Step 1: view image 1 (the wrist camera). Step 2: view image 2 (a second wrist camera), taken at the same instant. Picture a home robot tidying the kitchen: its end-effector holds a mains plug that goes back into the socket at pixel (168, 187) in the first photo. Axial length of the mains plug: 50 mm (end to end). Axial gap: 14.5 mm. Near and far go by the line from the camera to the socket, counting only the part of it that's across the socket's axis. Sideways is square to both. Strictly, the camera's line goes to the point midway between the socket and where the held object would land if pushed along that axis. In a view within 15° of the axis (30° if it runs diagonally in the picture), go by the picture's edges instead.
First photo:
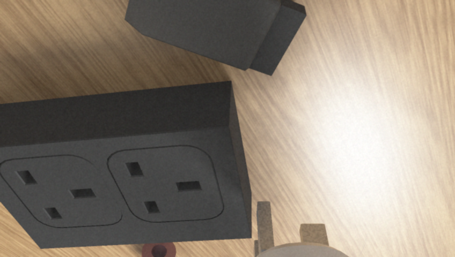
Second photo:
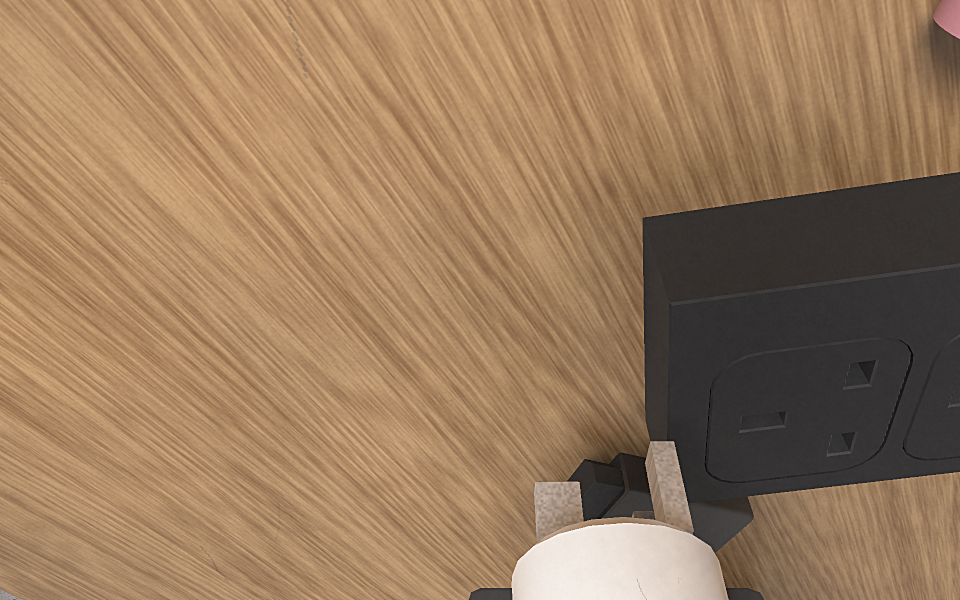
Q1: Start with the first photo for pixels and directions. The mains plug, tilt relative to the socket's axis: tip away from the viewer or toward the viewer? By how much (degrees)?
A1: 0°
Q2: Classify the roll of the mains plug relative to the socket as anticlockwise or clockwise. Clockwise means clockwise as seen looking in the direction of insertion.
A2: Clockwise
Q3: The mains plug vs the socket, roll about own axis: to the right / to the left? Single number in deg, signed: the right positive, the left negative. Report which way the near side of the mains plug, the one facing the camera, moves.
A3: +9
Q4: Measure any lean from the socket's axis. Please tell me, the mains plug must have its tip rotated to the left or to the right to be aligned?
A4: To the right.
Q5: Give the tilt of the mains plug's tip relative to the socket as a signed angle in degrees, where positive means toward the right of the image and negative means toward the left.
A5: -2°
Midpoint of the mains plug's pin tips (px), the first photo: (289, 226)
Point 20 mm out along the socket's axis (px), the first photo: (159, 235)
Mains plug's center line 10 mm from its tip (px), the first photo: (292, 252)
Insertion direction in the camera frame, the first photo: [0.04, -0.68, 0.73]
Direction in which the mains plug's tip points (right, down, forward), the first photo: [0.00, -0.68, 0.74]
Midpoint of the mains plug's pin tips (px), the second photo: (597, 485)
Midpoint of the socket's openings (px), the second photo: (801, 417)
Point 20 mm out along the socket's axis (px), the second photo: (840, 505)
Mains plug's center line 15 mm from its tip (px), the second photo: (607, 562)
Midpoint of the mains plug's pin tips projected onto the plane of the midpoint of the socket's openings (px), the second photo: (586, 422)
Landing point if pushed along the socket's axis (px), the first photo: (286, 192)
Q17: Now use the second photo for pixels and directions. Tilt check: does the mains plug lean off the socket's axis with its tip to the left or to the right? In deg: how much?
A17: 2° right
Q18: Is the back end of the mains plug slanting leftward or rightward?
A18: It slants leftward.
